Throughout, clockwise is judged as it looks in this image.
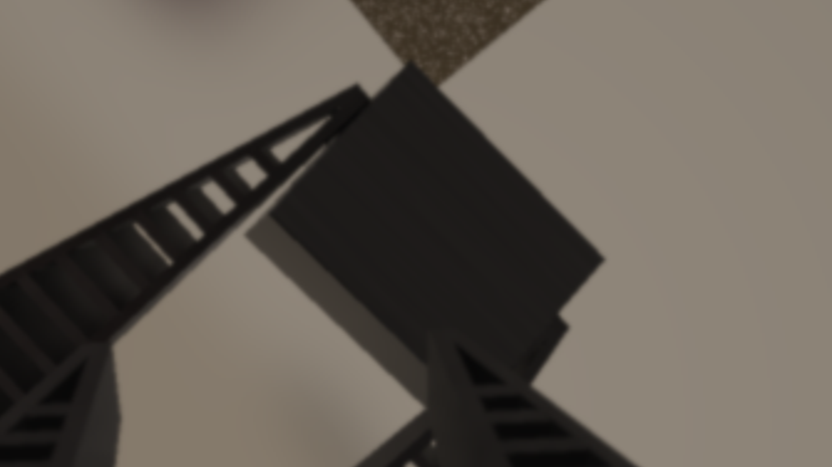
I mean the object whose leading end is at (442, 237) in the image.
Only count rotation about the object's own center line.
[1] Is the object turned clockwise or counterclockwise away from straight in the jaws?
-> Counterclockwise

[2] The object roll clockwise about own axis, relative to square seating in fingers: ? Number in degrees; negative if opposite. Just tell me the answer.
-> -5
